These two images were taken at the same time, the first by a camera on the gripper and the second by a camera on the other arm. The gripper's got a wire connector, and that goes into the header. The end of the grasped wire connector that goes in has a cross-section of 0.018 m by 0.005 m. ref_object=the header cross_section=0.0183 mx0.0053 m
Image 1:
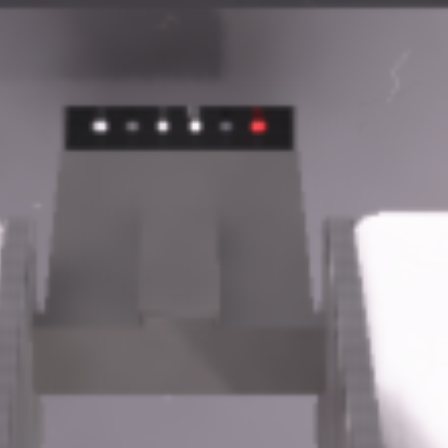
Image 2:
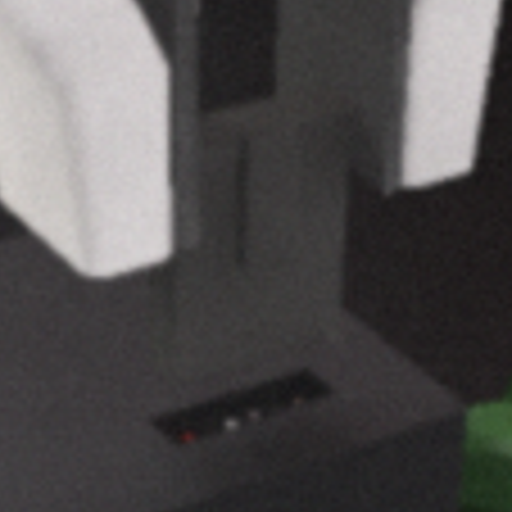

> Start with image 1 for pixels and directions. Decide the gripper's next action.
It's lined up and straight, so guide it straight in.
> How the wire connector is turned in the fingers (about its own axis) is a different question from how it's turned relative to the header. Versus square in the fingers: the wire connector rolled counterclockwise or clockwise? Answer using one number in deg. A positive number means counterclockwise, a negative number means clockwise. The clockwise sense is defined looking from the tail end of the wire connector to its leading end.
0
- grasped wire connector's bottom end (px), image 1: [179, 176]
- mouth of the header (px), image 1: [179, 135]
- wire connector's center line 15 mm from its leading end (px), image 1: [179, 287]
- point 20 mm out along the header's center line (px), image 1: [179, 277]
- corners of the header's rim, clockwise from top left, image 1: [62, 106], [296, 106], [294, 164], [64, 164]
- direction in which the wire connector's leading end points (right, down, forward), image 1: [0.00, -0.50, 0.87]
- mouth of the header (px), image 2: [243, 406]
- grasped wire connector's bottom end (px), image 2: [244, 350]
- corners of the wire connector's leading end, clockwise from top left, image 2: [148, 363], [310, 313], [339, 336], [176, 388]
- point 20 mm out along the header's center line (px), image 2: [247, 220]
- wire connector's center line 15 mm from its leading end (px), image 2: [247, 208]
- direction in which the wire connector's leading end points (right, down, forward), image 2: [-0.01, 0.79, 0.61]
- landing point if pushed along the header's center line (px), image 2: [243, 406]
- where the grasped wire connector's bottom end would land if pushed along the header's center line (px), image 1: [179, 135]
